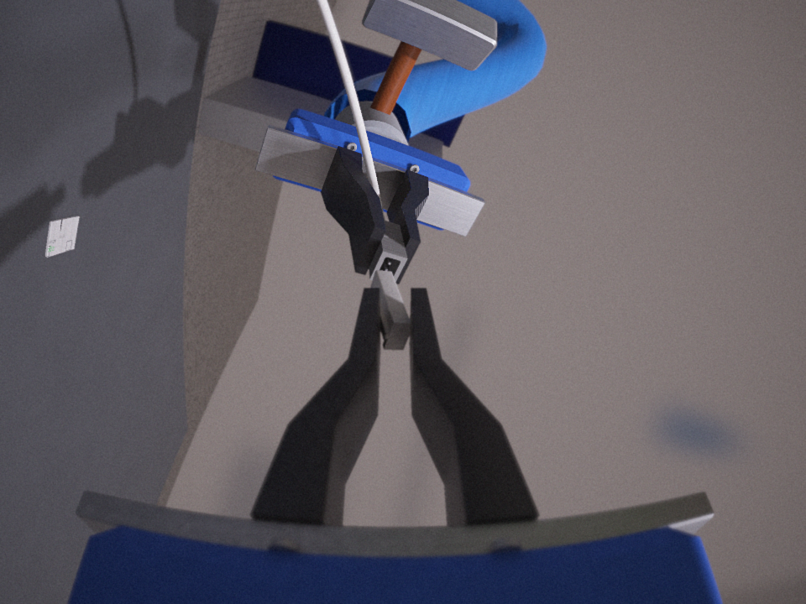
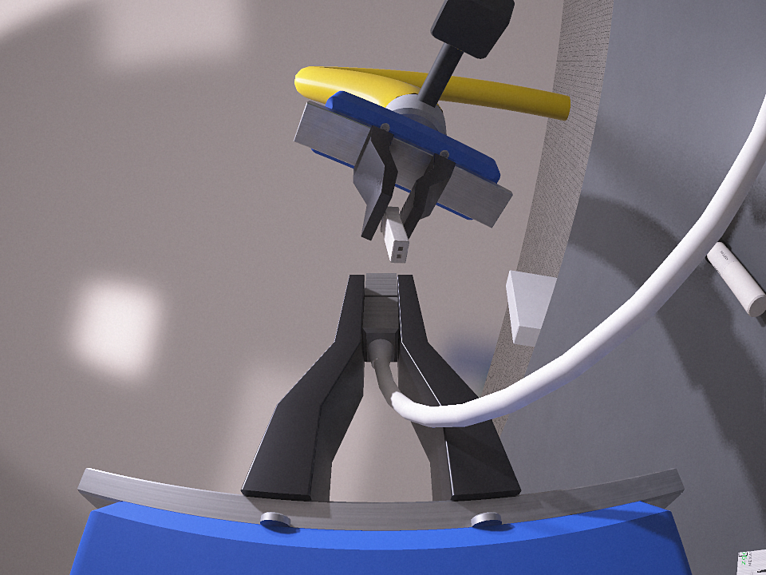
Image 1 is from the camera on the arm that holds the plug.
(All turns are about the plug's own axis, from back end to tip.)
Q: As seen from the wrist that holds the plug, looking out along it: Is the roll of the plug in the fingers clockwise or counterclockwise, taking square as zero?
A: clockwise
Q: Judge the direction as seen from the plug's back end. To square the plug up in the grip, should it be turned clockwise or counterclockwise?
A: counterclockwise
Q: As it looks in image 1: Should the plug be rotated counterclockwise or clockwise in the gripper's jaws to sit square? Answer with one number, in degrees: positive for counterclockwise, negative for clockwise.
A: 16
